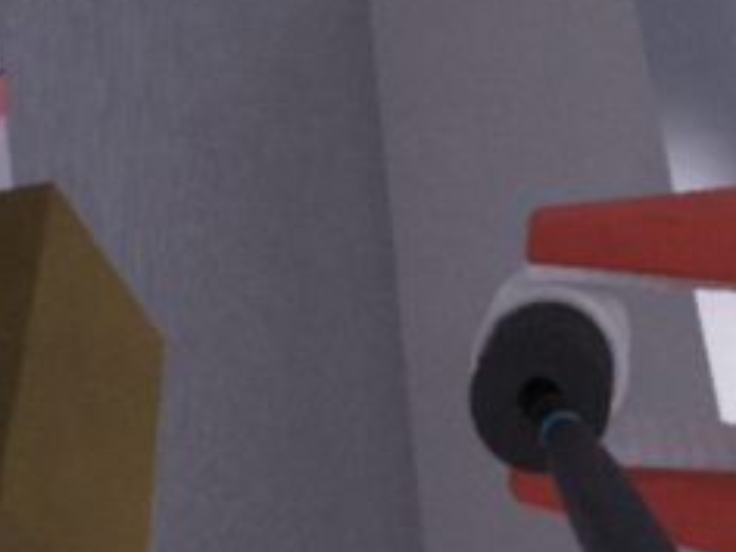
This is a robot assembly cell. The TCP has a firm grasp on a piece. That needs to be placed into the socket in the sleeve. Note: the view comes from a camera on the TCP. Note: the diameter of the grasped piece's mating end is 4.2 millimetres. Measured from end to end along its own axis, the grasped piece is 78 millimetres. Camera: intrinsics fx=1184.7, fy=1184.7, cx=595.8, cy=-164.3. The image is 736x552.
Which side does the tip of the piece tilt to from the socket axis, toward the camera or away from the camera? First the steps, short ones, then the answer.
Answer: Tip at x=549, y=413
20 mm back along its center line: x=594, y=492
If it were straight, that would be at x=530, y=496
The difference has a component of 18.4 px toward the camera
At about 12.06 px/mm, that's 18.4 / 12.06 = 1.5 mm
Its back end leans asin(1.5 / 20) = 4° that way, so its tip points away from the camera
Answer: away
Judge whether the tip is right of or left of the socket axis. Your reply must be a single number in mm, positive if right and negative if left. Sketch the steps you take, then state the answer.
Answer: Tip at x=549, y=413, socket at x=539, y=400
Gap along the axis ≈ 1.8 mm
Pushed straight in, it lands at x=551, y=406
Its miss has a component of 12.6 px right
Scale that way ≈ 9.52 px/mm
Offset = 12.6 / 9.52 = 1.3 mm
Answer: 1.3
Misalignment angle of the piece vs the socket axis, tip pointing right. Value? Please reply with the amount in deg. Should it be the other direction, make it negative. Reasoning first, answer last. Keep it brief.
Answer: Tip at x=549, y=413
20 mm back along its center line: x=594, y=492
If it were straight, that would be at x=530, y=496
The difference has a component of 62.1 px right
At about 11.53 px/mm, that's 62.1 / 11.53 = 5.4 mm
Its back end leans asin(5.4 / 20) = 16° that way, so its tip points left
Answer: -16
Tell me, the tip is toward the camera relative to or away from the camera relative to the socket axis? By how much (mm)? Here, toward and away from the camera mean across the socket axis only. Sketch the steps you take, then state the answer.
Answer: Tip at x=549, y=413, socket at x=539, y=400
Gap along the axis ≈ 1.8 mm
Pushed straight in, it lands at x=551, y=406
Its miss has a component of 3.2 px away from the camera
Scale that way ≈ 9.92 px/mm
Offset = 3.2 / 9.92 = 0.3 mm
Answer: 0.3 mm away
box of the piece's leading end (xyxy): [530, 392, 569, 434]
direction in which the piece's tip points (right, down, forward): [-0.24, 0.12, 0.96]
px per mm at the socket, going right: 9.5
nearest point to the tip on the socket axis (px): x=538, y=406
